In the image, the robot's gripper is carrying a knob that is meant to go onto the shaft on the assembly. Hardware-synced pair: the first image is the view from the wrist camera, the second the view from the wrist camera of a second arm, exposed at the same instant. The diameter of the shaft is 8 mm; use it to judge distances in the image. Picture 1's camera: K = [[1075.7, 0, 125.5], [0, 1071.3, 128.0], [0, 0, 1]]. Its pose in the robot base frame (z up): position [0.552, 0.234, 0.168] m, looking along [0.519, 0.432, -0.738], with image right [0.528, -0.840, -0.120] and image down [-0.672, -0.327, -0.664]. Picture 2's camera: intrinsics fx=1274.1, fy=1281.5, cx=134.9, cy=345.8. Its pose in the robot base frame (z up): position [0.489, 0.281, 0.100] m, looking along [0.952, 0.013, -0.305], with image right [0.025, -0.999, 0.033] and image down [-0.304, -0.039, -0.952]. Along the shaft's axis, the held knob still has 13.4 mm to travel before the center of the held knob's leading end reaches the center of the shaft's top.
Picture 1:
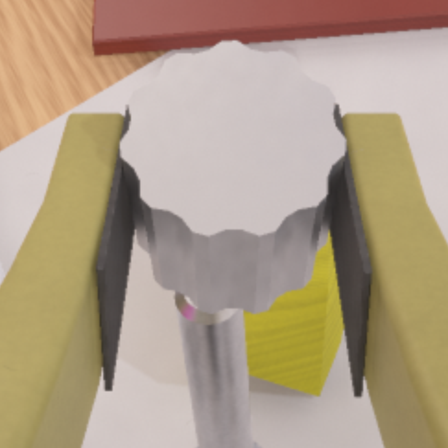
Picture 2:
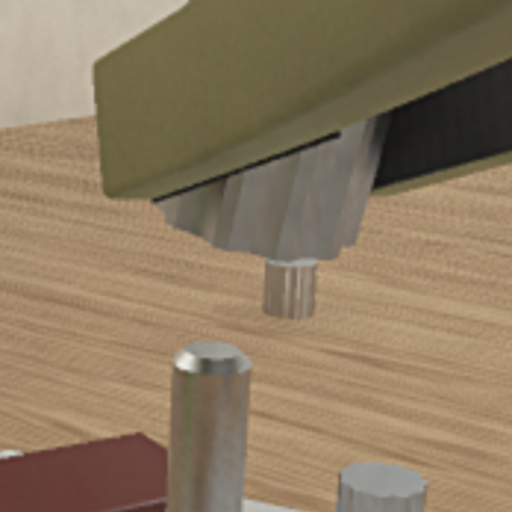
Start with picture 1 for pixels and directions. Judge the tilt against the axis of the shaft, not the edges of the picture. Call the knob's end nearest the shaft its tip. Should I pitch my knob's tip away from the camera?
No.
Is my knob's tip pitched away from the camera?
Yes.
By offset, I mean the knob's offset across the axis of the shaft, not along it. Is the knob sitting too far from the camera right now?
No
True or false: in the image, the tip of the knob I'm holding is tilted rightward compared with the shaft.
False
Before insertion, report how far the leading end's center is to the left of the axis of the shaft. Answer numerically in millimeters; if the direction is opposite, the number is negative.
-3.4
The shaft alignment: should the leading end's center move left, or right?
Left
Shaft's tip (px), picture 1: (207, 289)
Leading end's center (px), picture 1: (231, 225)
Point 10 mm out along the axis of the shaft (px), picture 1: (201, 240)
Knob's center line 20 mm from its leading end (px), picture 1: (231, 137)
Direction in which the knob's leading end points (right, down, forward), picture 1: [0.08, 0.48, 0.87]
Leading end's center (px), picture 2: (252, 216)
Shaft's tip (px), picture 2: (212, 350)
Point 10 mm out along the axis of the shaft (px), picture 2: (218, 252)
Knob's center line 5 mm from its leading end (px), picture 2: (264, 168)
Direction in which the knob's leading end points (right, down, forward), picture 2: [-0.18, 0.87, 0.46]
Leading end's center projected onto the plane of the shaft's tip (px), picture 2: (244, 347)
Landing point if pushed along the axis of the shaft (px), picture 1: (236, 293)
